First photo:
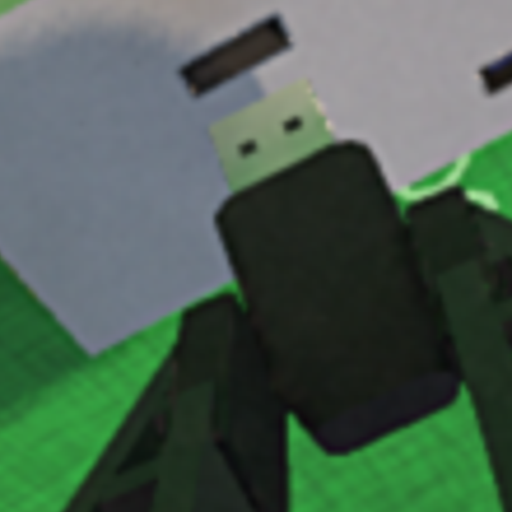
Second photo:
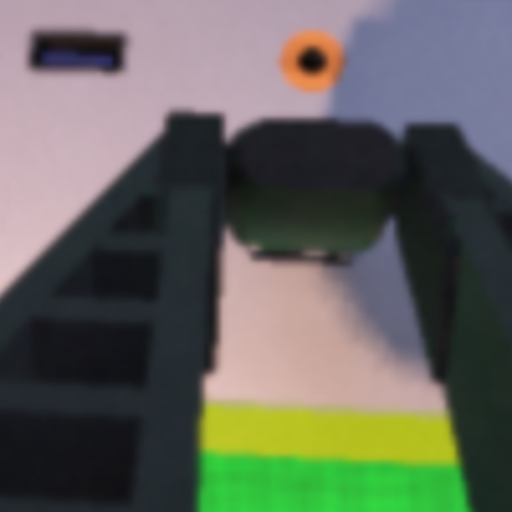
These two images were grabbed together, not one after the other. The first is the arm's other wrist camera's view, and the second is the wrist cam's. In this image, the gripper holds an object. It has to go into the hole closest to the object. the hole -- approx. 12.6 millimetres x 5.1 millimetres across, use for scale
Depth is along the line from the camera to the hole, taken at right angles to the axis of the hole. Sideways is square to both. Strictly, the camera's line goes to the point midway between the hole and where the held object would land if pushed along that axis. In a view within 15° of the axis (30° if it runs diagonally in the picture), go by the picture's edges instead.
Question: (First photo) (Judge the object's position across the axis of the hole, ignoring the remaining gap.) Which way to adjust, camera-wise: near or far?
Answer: Far.
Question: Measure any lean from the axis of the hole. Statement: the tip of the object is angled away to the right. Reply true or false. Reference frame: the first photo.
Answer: true
